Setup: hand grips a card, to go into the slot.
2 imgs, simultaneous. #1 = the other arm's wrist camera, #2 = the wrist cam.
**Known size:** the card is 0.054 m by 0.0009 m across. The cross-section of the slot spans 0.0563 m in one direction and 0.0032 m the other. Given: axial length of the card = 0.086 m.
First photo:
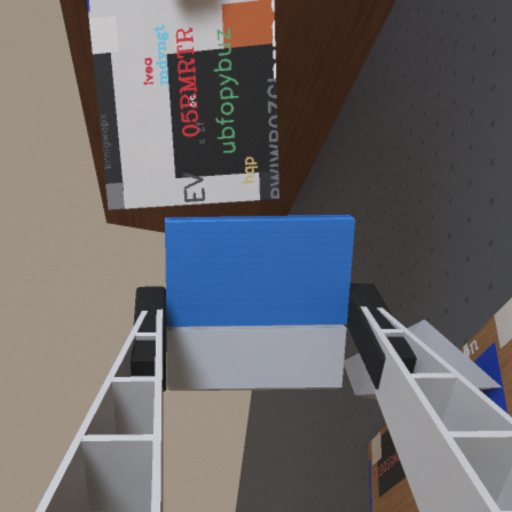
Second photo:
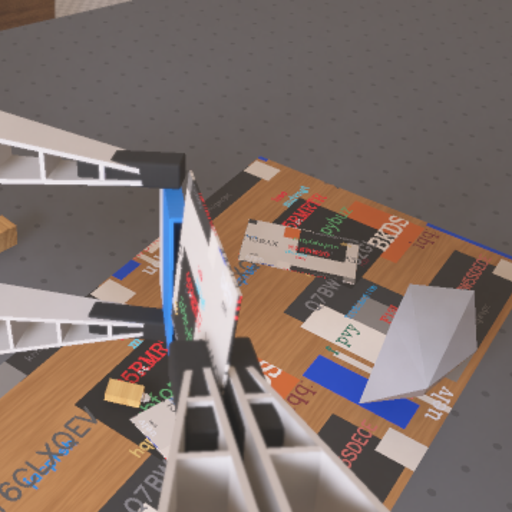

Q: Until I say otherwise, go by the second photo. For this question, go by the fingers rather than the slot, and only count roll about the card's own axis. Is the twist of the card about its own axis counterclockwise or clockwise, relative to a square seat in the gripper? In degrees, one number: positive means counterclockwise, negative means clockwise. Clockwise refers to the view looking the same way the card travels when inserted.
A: -6
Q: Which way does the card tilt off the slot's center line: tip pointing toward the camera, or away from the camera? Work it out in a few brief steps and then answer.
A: Tip at (180, 247)
50 mm back along its center line: (201, 320)
If it were straight, that would be at (194, 329)
The difference has a component of 7.6 px toward the camera
At about 2.87 px/mm, that's 7.6 / 2.87 = 2.6 mm
Its back end leans asin(2.6 / 50) = 3° that way, so its tip points away from the camera
Answer: away
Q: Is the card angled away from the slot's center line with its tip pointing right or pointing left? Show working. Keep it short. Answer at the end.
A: Tip at (180, 247)
50 mm back along its center line: (201, 320)
If it were straight, that would be at (194, 329)
The difference has a component of 8.2 px right
At about 3.53 px/mm, that's 8.2 / 3.53 = 2.3 mm
Its back end leans asin(2.3 / 50) = 3° that way, so its tip points left
Answer: left
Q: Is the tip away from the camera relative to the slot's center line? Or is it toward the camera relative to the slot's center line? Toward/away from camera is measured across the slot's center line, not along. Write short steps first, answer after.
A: The second photo: tip at (180, 247), slot at (177, 292)
The first photo: tip at (192, 204), slot at (258, 217)
Let g be the gap along the axis, d the offset away from the second photo's camera, and s the offset to the right in the second photo
s ≈ 3.6 mm
In the second photo it looks -15.2 mm out along the axis: 0.53 g + 0.85 d - 0.01 s = -15.2
In the first photo it looks 3.9 mm out along the axis: 0.98 g + 0.05 d + 0.17 s = 3.9
Solving: g = 4.4 mm, d = -20.6 mm
Answer: toward
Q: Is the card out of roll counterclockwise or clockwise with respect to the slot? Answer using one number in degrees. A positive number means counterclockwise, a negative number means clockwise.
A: -6
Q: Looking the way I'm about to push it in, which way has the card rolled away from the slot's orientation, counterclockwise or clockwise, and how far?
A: Clockwise, 6°.
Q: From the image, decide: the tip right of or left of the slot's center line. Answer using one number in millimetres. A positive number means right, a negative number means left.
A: +3.6
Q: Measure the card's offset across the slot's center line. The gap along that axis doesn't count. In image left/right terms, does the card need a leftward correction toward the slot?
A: Yes
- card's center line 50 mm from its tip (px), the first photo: (181, 35)
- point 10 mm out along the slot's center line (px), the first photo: (259, 185)
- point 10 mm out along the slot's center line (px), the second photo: (179, 307)
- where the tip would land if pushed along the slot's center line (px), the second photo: (179, 241)
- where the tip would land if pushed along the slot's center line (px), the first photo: (192, 218)
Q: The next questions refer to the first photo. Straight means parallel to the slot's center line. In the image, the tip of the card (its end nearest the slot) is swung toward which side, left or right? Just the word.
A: right
